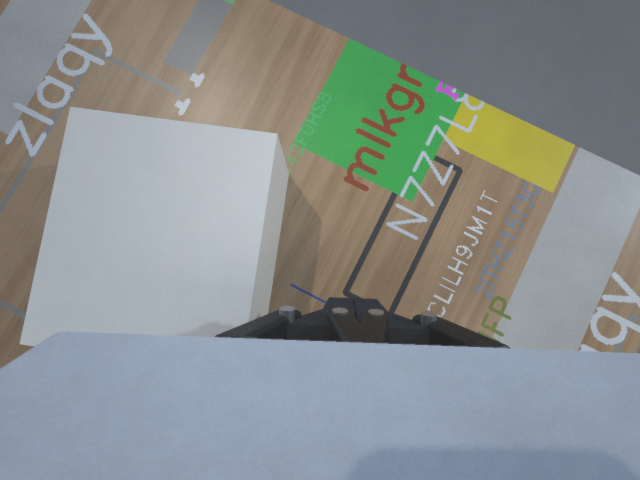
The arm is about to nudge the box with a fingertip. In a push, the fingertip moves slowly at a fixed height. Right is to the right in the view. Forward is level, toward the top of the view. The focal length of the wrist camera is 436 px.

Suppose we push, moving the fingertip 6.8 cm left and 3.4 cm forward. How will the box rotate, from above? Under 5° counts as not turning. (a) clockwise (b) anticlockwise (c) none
c
